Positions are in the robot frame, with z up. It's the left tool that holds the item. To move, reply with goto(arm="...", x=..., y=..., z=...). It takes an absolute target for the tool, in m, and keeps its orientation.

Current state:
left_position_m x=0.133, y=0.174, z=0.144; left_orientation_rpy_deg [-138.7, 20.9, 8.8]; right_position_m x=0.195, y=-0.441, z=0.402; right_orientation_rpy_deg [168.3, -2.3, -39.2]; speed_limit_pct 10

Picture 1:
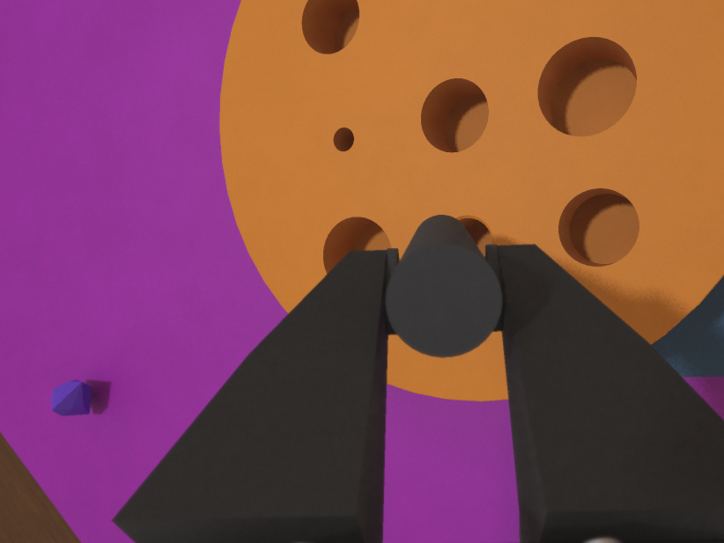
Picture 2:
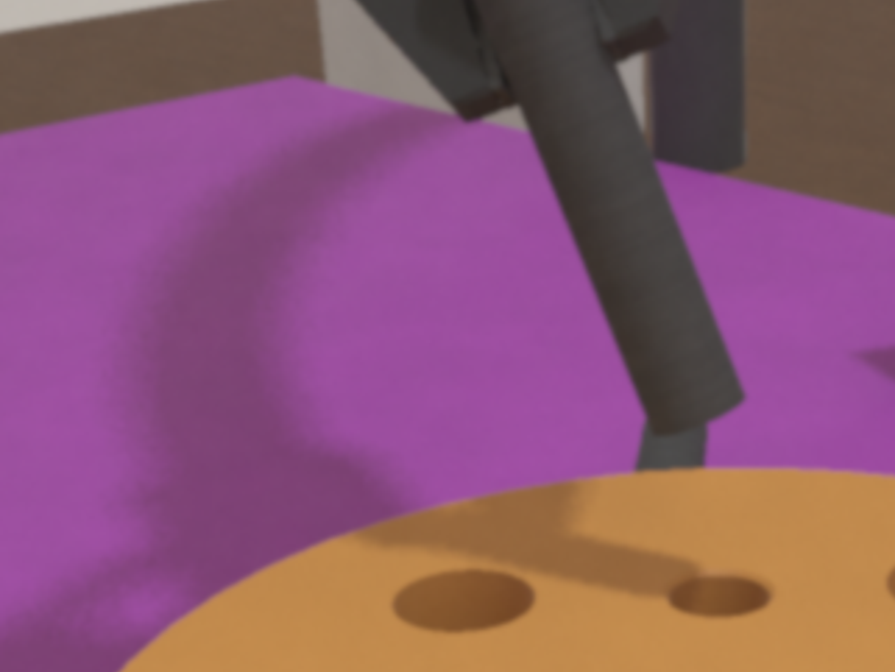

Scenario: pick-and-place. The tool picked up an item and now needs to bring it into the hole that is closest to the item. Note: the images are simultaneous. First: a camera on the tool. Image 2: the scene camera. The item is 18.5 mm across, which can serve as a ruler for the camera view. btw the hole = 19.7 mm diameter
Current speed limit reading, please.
10%
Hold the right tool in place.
goto(arm="right", x=0.195, y=-0.441, z=0.402)
